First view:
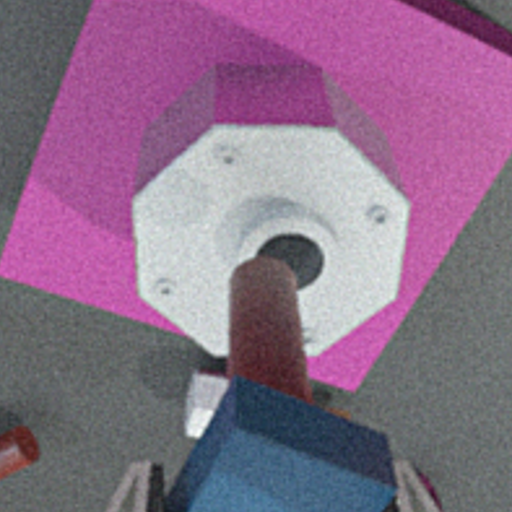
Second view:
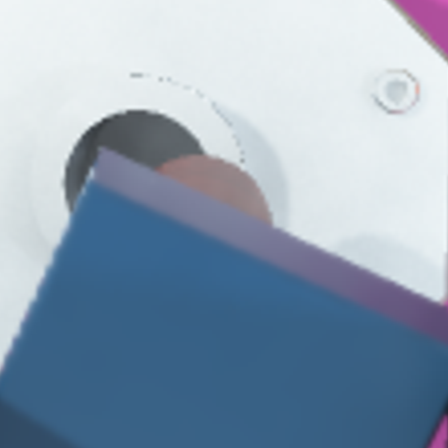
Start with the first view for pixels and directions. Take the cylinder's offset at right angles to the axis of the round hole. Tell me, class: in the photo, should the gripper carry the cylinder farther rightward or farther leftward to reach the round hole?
It should carry it farther rightward.

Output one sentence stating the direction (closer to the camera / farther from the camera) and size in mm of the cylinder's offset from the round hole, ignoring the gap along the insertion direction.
The cylinder is 4 mm closer to the camera.

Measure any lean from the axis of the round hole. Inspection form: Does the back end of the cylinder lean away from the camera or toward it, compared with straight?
The back end leans 7° toward the camera.

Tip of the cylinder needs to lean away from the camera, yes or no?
No
